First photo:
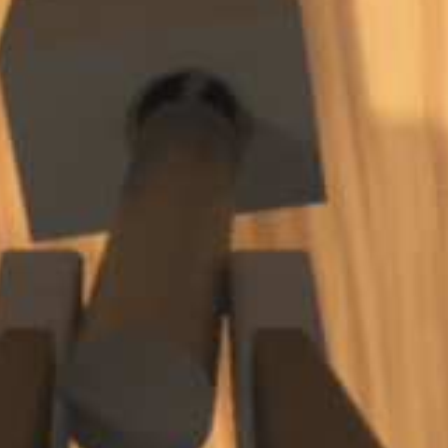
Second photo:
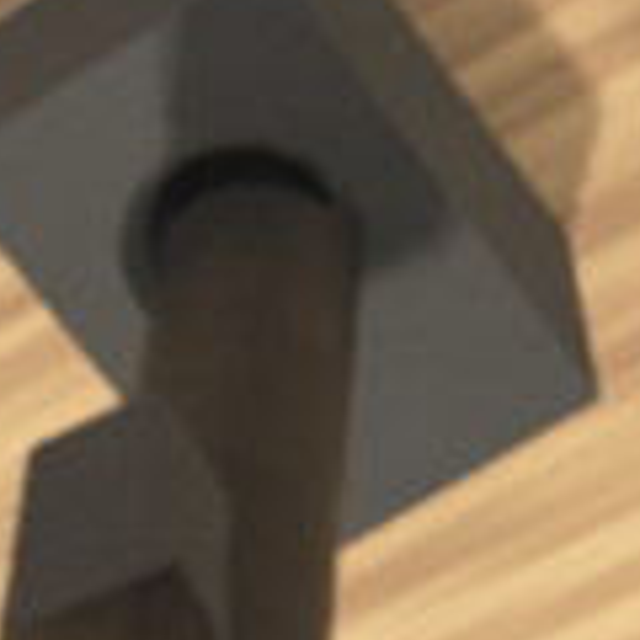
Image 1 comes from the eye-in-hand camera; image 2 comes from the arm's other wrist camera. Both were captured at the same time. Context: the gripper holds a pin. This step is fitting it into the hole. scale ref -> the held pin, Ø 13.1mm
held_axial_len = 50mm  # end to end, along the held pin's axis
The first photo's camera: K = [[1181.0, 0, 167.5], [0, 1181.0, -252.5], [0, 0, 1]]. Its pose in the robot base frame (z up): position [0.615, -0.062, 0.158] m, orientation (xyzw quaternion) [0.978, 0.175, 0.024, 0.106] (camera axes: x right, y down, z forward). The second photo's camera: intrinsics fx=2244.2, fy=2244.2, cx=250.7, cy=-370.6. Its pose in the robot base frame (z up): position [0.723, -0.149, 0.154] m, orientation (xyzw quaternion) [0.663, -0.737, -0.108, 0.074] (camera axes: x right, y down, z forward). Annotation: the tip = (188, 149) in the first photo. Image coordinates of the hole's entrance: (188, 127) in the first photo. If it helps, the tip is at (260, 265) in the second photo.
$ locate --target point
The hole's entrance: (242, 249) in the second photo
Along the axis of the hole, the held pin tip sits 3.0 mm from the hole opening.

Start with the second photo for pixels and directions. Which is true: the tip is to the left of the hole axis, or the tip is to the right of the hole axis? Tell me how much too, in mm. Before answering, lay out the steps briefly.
Tip at (260, 265), hole at (242, 249)
Gap along the axis ≈ 3.0 mm
Pushed straight in, it lands at (262, 241)
Its miss has a component of 18.9 px to the right
Scale that way ≈ 15.14 px/mm
Offset = 18.9 / 15.14 = 1.2 mm
Final answer: right, 1.2 mm

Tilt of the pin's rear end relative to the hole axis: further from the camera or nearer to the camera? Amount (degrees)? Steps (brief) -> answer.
Tip at (260, 265)
10 mm back along its center line: (245, 375)
If it were straight, that would be at (255, 353)
The difference has a component of 23.4 px further from the camera
At about 14.55 px/mm, that's 23.4 / 14.55 = 1.6 mm
Its rear end leans asin(1.6 / 10) = 9° that way, so its tip points nearer to the camera
Final answer: further, 9°

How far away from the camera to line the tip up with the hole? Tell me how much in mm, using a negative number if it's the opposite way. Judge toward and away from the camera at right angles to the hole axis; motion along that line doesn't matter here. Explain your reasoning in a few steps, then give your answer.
The second photo: tip at (260, 265), hole at (242, 249)
The first photo: tip at (188, 149), hole at (188, 127)
Let g be the gap along the axis, d the offset away from the second photo's camera, and s the offset to the right in the second photo
s ≈ 1.2 mm
In the second photo it looks 0.9 mm out along the axis: 0.51 g + 0.86 d - 0.01 s = 0.9
In the first photo it looks 2.7 mm out along the axis: 0.5 g - 0.47 d + 0.73 s = 2.7
Solving: g = 3.0 mm, d = -0.7 mm
Final answer: 0.7

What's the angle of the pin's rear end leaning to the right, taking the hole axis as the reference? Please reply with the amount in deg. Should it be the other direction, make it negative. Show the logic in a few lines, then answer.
Tip at (260, 265)
10 mm back along its center line: (245, 375)
If it were straight, that would be at (255, 353)
The difference has a component of 8.6 px to the left
At about 16.51 px/mm, that's 8.6 / 16.51 = 0.5 mm
Its rear end leans asin(0.5 / 10) = 3° that way, so its tip points to the right
Final answer: -3
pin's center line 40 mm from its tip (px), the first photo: (150, 336)
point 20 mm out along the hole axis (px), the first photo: (193, 222)
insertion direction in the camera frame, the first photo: [-0.01, -0.22, 0.98]
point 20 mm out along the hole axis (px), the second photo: (229, 431)
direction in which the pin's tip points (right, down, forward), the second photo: [0.10, -0.41, 0.91]
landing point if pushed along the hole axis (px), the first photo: (188, 137)

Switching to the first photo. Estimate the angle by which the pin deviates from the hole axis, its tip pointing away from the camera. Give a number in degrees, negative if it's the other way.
8

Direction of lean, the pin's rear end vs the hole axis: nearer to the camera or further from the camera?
nearer
